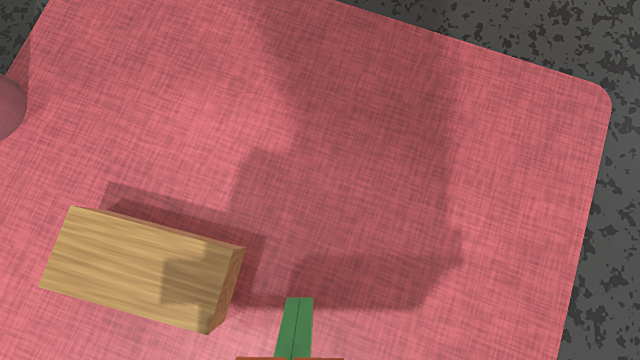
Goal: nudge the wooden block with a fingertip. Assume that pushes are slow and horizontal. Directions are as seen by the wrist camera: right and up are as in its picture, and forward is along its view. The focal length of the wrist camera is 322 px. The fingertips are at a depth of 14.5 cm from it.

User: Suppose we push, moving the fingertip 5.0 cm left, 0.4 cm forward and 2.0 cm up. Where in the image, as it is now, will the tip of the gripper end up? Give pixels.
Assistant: (192, 262)

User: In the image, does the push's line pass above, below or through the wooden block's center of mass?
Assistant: Above it

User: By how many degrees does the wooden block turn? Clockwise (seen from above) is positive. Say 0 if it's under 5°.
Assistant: -11
